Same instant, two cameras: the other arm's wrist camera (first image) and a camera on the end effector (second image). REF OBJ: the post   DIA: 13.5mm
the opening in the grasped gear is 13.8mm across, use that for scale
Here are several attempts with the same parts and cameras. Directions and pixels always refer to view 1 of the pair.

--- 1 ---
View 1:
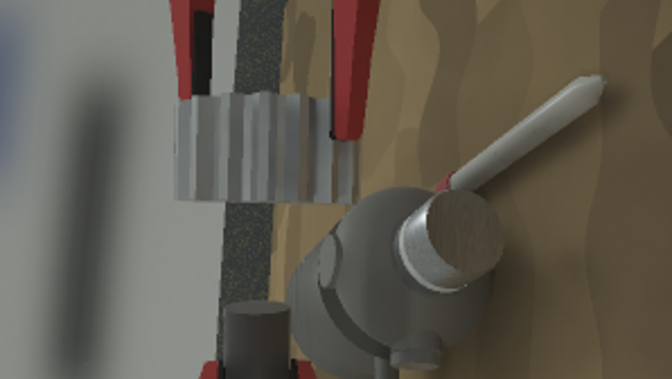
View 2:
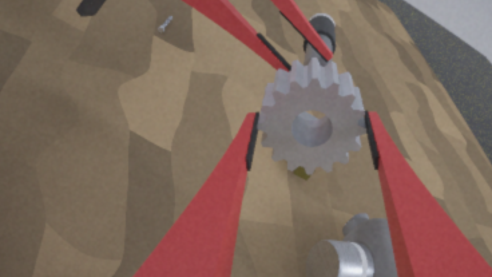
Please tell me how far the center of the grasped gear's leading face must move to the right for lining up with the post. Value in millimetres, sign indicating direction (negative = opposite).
-2
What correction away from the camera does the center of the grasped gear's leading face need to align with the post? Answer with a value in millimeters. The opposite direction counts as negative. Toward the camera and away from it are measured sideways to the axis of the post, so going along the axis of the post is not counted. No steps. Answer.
0
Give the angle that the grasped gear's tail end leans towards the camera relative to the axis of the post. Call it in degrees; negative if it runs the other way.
-5.0
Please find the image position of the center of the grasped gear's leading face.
(265, 202)

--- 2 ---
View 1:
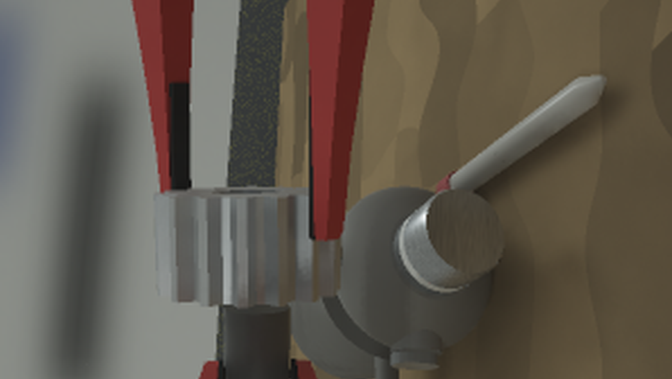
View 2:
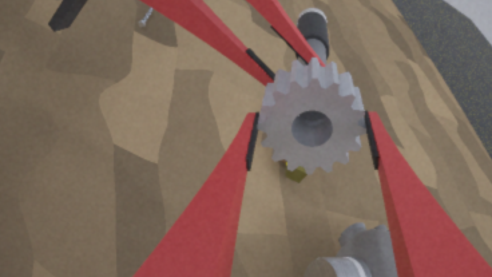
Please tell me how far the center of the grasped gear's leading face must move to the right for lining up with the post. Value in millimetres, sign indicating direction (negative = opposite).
2
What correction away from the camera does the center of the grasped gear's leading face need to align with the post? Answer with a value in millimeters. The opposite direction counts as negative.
2
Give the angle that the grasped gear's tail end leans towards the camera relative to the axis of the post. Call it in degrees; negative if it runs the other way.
0.0
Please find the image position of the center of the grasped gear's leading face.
(248, 288)

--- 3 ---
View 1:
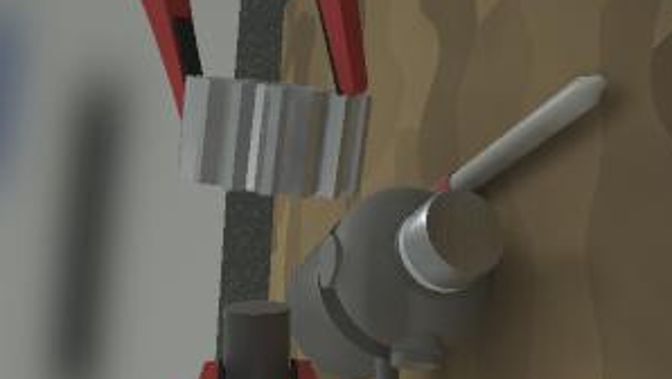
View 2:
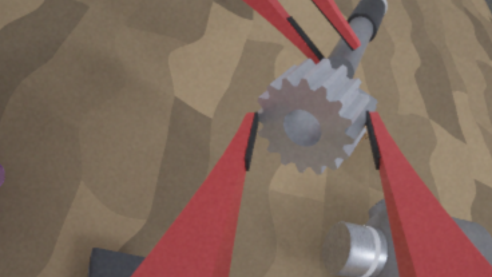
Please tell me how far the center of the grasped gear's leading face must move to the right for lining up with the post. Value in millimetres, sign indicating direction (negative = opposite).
-3
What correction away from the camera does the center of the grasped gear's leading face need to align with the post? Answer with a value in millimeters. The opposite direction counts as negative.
-2
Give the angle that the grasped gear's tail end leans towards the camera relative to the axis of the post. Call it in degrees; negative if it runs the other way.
6.1
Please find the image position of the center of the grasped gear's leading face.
(268, 180)

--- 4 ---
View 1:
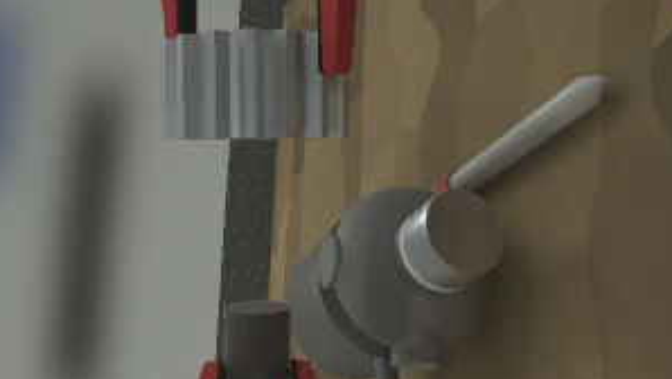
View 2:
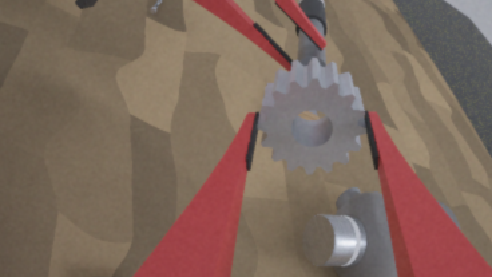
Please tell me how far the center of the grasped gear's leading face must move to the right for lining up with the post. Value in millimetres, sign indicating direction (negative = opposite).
0
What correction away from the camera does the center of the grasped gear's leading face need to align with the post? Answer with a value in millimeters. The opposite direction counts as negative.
0
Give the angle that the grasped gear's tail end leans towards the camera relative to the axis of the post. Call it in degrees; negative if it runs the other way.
0.0
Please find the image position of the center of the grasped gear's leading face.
(255, 138)

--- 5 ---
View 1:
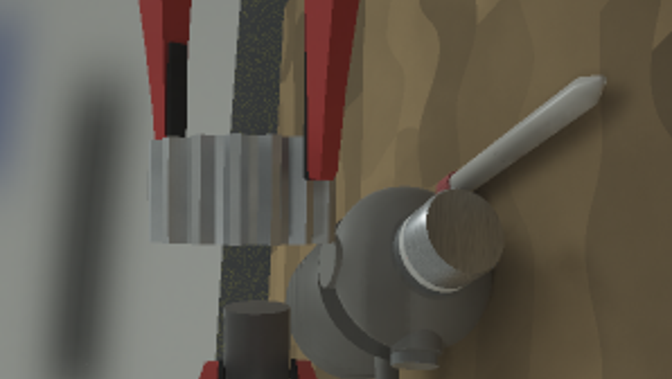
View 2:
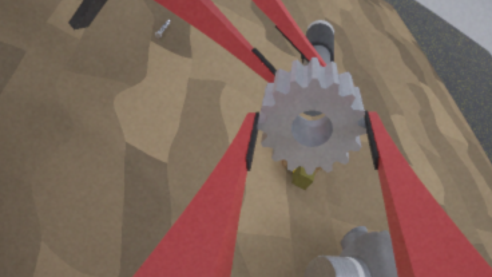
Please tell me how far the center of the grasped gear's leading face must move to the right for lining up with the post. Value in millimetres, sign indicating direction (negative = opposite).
3
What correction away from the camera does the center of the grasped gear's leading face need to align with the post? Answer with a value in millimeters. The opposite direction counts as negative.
3
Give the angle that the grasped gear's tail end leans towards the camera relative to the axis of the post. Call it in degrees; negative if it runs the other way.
-4.5
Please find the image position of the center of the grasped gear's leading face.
(241, 240)
